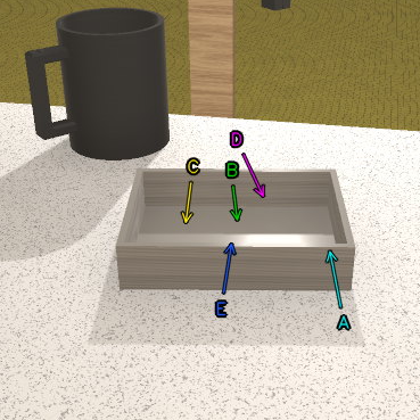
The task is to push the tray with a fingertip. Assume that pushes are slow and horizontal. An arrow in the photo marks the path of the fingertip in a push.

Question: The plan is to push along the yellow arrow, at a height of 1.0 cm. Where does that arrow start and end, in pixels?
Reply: From (191, 182) to (185, 222)

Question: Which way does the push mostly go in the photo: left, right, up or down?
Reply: down

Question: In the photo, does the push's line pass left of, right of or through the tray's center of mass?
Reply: Left of it

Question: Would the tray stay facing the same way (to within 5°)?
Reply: No.
